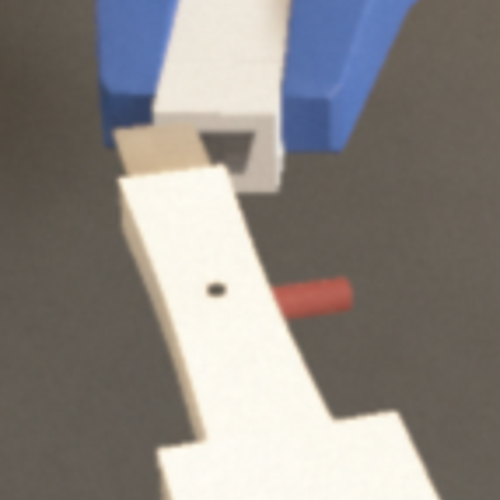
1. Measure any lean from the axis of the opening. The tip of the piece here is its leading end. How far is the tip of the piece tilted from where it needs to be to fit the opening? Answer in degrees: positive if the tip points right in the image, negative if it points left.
-16°

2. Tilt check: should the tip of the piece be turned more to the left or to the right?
right

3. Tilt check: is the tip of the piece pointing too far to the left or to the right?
left

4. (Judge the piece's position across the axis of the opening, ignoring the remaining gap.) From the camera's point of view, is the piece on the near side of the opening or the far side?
The near side.

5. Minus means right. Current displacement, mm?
6.3 mm

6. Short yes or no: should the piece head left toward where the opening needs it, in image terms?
No

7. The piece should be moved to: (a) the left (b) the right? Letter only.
b
